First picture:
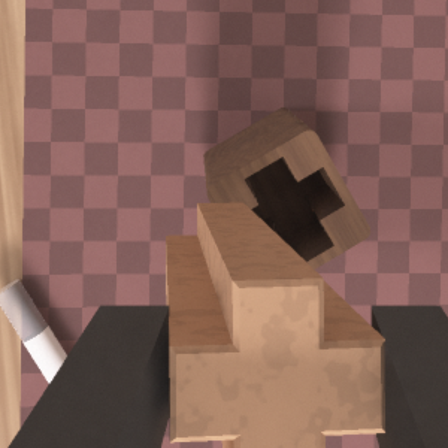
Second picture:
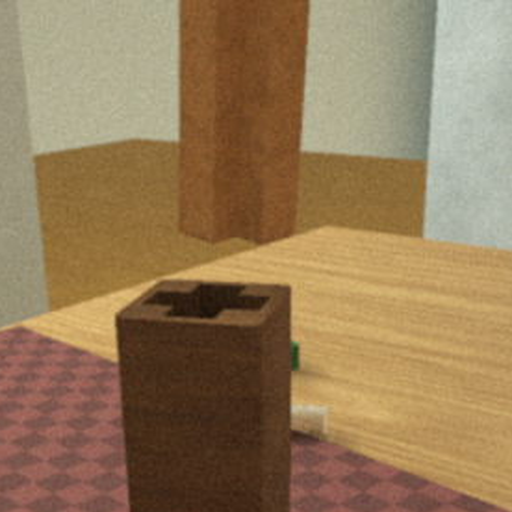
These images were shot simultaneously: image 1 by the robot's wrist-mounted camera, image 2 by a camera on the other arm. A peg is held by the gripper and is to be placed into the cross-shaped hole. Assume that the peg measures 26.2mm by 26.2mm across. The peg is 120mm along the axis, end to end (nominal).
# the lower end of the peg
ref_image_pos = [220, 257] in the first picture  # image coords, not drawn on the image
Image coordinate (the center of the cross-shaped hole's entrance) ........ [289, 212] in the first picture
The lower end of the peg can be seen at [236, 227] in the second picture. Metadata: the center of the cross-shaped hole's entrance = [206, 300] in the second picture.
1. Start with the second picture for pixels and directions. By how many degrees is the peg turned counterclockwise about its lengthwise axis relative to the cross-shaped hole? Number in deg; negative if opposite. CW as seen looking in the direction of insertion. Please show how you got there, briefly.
Across its tip, its midline runs from [200, 215] to [275, 240]
Matched to the cross-shaped hole, that would run from [186, 222] to [289, 233]
So it's rolled about 30° clockwise
Answer: -30
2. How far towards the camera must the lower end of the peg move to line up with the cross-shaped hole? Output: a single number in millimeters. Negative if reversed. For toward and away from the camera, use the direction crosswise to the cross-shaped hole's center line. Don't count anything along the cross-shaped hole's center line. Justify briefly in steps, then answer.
The second picture: tip at [236, 227], cross-shaped hole at [206, 300]
The first picture: tip at [220, 257], cross-shaped hole at [289, 212]
Let g be the gap along the axis, d the offset away from the second picture's camera, and s the offset to the right in the second picture
s ≈ 7.2 mm
In the second picture it looks 16.4 mm out along the axis: 0.96 g + 0.27 d = 16.4
In the first picture it looks -19.8 mm across the axis (right is positive): -0.95 d - 0.32 s = -19.8
Solving: g = 11.9 mm, d = 18.4 mm
Answer: 18.4
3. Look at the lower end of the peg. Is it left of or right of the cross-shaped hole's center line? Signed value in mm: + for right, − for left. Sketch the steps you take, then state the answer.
Tip at [236, 227], cross-shaped hole at [206, 300]
Gap along the axis ≈ 11.8 mm
Pushed straight in, it lands at [237, 278]
Its miss has a component of 31.8 px right
Scale that way ≈ 4.39 px/mm
Offset = 31.8 / 4.39 = 7.2 mm
Answer: 7.2
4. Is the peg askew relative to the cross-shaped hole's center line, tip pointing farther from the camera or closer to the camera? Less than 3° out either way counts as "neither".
Farther
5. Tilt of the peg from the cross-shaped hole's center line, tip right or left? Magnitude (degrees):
3° left
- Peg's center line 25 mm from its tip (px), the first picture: [227, 272]
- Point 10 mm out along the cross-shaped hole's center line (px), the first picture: [293, 220]
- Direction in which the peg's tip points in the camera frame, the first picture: [-0.11, 0.08, 0.99]
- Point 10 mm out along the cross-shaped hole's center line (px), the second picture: [205, 255]
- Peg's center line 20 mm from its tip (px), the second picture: [239, 139]
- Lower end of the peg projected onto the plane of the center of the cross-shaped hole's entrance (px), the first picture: [219, 246]
